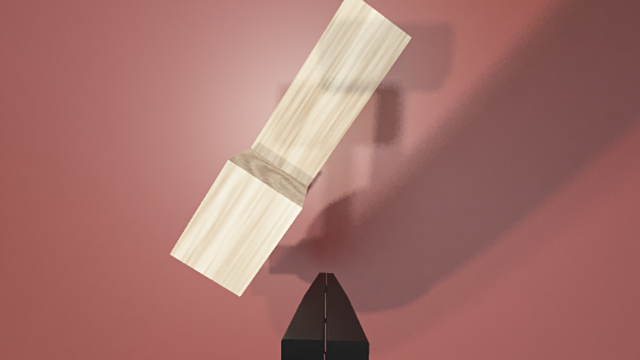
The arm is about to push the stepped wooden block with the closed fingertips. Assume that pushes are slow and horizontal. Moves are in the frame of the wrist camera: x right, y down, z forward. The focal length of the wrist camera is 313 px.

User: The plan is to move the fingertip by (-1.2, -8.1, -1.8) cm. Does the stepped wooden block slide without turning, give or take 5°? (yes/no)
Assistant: no
